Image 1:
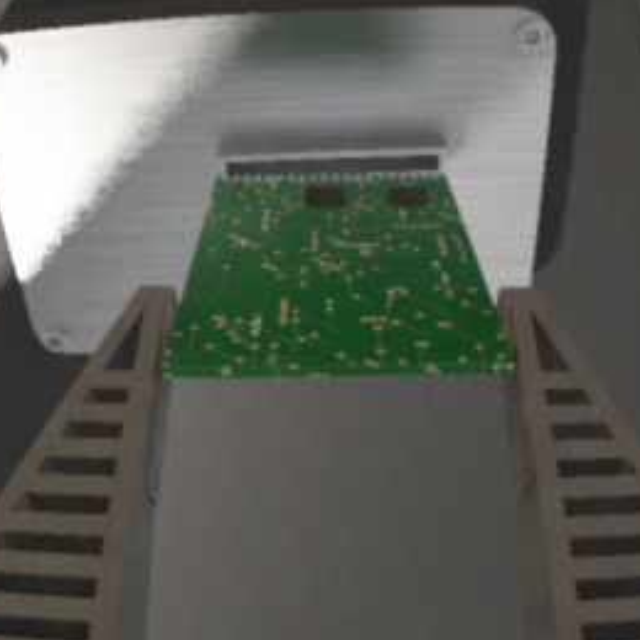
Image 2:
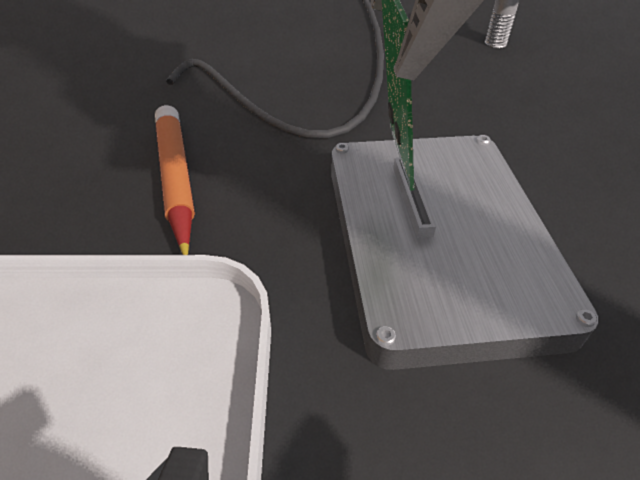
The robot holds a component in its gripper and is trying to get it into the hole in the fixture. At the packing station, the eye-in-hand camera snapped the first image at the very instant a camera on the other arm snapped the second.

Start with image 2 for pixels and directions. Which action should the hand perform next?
Swing the component's tail end 9° to the right and 4° away from the viewer, pivoting on its tip. Move the component 8 mm to the right and 3 mm away from the viewer. Then push it straight in.
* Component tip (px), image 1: (331, 177)
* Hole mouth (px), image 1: (333, 166)
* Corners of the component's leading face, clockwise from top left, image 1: (218, 175), (443, 172), (443, 180), (218, 183)
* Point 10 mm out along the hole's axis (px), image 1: (334, 190)
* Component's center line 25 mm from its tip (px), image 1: (333, 231)
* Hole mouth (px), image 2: (413, 189)
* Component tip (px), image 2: (401, 157)
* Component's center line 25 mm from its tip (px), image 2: (398, 105)
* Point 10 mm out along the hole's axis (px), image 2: (417, 171)
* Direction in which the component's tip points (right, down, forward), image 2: [0.16, 0.67, 0.73]
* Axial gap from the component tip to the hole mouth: 19 mm
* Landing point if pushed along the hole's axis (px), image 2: (396, 191)
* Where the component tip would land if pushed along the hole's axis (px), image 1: (328, 130)
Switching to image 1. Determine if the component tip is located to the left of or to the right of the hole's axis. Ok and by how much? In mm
0 mm
